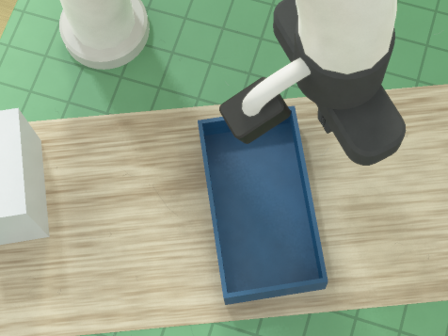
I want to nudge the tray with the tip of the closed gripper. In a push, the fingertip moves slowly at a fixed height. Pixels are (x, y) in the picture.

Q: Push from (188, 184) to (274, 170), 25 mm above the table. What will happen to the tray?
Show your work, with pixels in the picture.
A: In the picture, it goes mostly right.
The center of mass is at (260, 205).
The push's line passes above the center of mass.
Pushing right, above the center of mass, turns it clockwise.
Answer: It slides, and turns clockwise by about 30° (seen from above).
